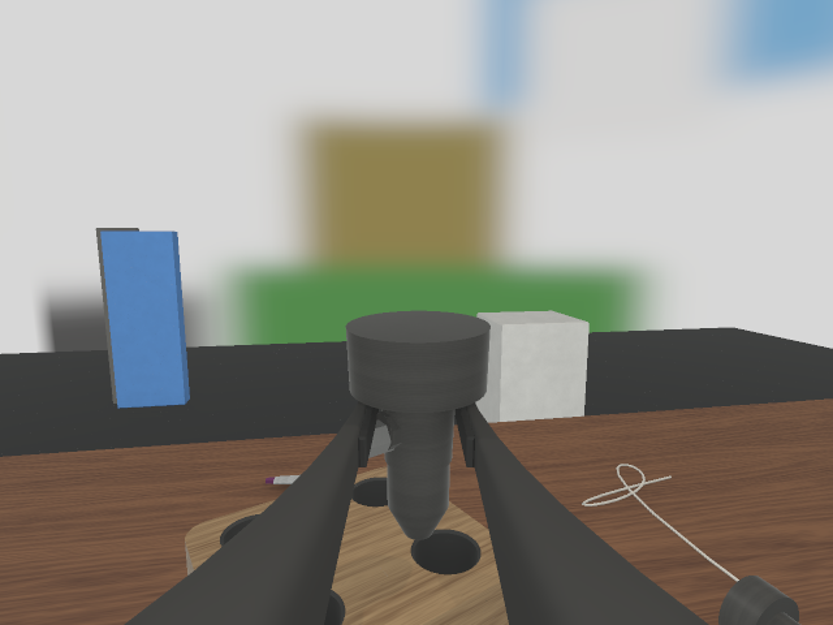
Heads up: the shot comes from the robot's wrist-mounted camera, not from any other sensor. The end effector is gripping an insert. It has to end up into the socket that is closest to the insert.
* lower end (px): (418, 530)
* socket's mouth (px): (445, 550)
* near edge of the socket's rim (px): (446, 572)
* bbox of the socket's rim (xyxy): [413, 530, 478, 572]
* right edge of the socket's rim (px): (478, 550)
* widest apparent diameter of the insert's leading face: 29 px
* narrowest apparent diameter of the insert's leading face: 19 px
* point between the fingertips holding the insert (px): (416, 399)
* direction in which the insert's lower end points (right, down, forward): [0.00, 0.98, 0.19]
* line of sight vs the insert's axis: 54.0°
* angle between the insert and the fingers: 87.3°
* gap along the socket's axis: 10.3 mm
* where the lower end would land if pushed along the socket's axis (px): (418, 560)

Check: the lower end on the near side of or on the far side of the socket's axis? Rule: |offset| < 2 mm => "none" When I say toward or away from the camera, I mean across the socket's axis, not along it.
near side

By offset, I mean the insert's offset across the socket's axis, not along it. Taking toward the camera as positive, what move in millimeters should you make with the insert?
-5.4 mm

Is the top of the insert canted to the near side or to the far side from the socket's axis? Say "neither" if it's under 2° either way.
near side

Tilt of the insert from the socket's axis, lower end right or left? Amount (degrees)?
0.0°
